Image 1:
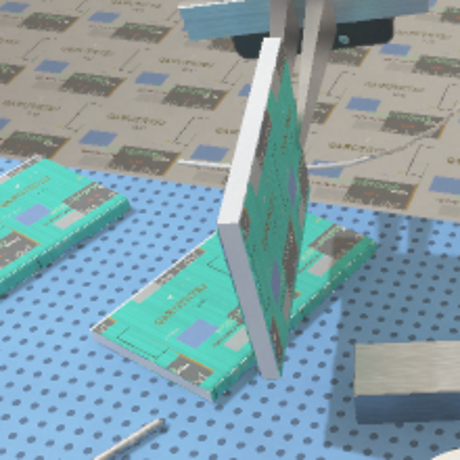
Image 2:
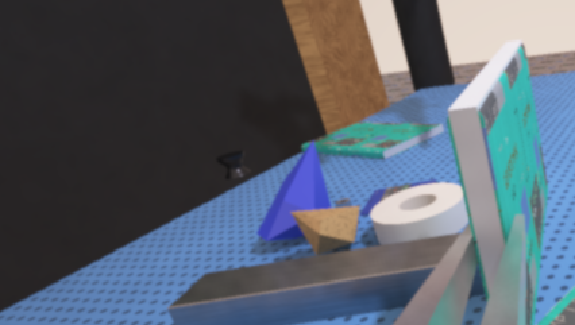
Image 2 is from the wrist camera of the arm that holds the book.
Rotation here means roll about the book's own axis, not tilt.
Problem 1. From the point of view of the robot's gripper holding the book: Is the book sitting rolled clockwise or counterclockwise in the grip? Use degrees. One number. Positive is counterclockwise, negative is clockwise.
5
